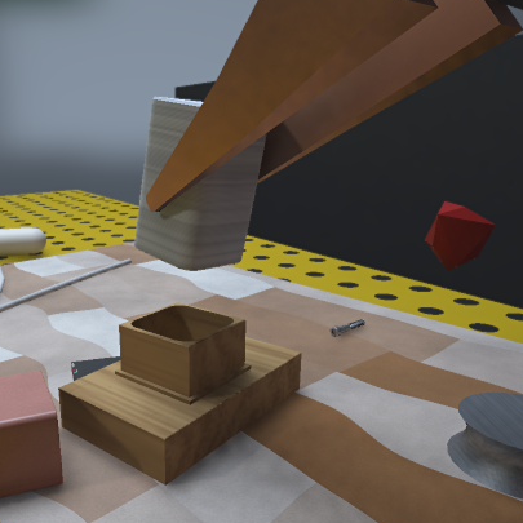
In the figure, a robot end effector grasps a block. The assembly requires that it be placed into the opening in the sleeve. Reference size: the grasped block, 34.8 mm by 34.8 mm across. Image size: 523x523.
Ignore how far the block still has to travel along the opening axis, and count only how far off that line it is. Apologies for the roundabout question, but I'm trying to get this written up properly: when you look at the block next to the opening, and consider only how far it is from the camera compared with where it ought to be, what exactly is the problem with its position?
It's too close to the camera

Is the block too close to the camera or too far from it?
Too close

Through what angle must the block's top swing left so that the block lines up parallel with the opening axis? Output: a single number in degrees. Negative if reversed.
9

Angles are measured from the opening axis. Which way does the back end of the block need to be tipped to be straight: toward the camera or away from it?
The back end needs to be tipped away from the camera.

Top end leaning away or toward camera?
toward

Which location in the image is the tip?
[187, 254]

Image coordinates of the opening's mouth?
[182, 321]

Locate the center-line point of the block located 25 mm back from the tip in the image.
[197, 193]

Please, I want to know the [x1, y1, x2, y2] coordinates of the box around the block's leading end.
[130, 239, 244, 272]

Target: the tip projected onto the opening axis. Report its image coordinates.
[181, 251]

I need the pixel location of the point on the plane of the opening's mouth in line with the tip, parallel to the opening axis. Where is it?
[188, 326]

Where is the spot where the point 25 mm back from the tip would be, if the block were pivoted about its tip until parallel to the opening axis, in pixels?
[186, 192]

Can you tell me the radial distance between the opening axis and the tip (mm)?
5.8 mm
